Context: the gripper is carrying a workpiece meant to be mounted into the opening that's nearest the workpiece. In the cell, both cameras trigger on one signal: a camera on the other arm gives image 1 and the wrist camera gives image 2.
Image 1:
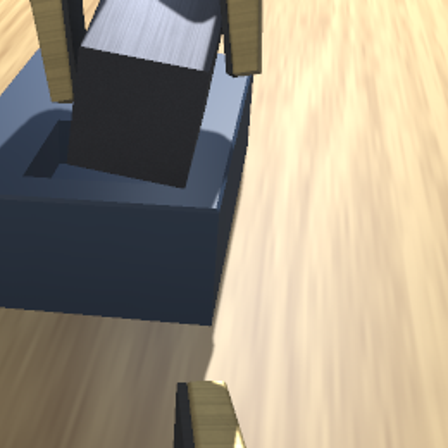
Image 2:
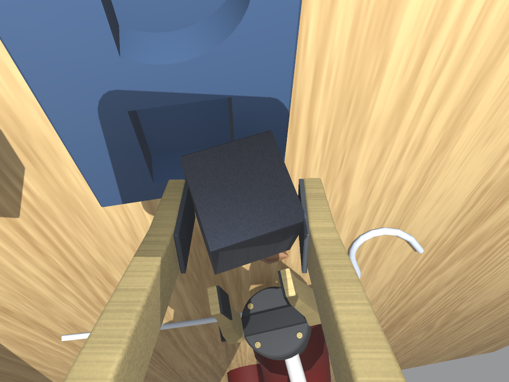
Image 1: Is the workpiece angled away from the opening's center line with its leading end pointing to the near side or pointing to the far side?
far side

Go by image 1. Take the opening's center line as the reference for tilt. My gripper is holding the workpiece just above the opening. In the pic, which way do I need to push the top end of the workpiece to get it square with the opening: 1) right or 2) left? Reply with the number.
2

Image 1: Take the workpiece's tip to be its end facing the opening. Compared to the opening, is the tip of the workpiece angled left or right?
Left.

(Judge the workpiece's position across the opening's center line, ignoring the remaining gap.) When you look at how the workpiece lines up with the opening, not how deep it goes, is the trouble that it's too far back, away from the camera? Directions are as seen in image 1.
No

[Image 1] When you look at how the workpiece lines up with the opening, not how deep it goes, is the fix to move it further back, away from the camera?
Yes

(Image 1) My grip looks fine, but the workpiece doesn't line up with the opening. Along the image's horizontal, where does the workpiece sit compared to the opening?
To the right of it.
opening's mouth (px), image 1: x=98, y=149
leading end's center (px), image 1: x=139, y=134
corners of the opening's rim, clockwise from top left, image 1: x=58, y=120, x=168, y=125, x=145, y=183, x=22, y=176
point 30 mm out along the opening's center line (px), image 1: x=97, y=34
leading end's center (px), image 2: x=226, y=167
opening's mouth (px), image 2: x=188, y=144
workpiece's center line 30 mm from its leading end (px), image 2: x=254, y=247
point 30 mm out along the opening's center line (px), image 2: x=198, y=221
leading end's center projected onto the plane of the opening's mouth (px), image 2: x=223, y=150
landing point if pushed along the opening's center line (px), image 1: x=138, y=161
